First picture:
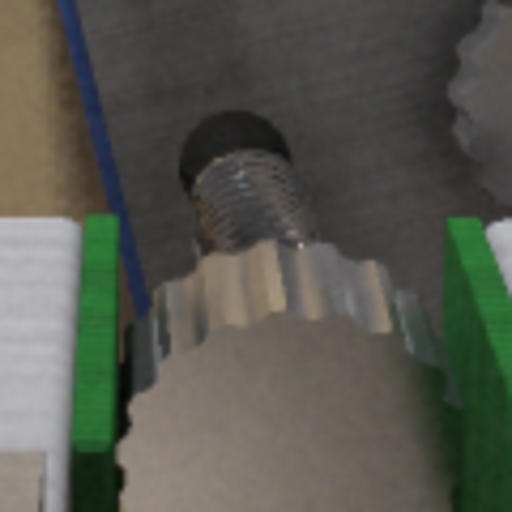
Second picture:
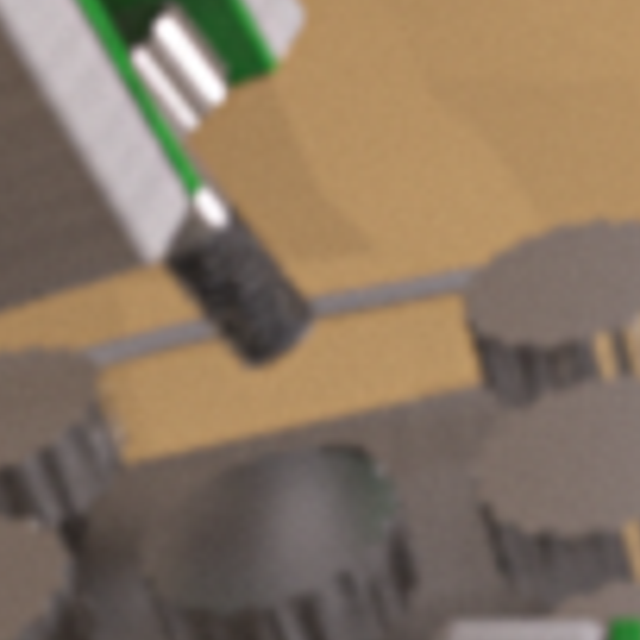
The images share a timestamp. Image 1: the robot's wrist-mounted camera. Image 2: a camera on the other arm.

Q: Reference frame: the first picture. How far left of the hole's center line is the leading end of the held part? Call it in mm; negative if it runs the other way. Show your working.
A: Leading end at [248, 199], hole at [235, 166]
Gap along the axis ≈ 17.1 mm
Pushed straight in, it lands at [235, 165]
Its miss has a component of 0.5 px left
Scale that way ≈ 10.94 px/mm
Offset = 0.5 / 10.94 = 0.0 mm
Answer: 0.0
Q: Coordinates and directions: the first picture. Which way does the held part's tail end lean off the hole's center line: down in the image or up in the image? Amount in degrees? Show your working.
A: Leading end at [248, 199]
30 mm back along its center line: [285, 418]
If it were straight, that would be at [280, 280]
The difference has a component of 145.3 px down in the image
At about 14.33 px/mm, that's 145.3 / 14.33 = 10.1 mm
Its tail end leans asin(10.1 / 30) = 20° that way, so its leading end points up in the image
Answer: Down, 20°
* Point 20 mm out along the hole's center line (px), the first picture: [251, 207]
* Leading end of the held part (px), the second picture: [280, 340]
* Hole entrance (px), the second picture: [323, 473]
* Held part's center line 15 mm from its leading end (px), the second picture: [192, 229]
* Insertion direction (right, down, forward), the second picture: [0.19, 0.83, 0.51]
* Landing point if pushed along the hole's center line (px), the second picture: [324, 473]
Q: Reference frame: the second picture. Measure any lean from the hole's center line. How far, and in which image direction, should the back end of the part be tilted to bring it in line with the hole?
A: 18° to the right
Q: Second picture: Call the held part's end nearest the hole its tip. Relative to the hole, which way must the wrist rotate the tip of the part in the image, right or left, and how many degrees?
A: Left, 18 degrees
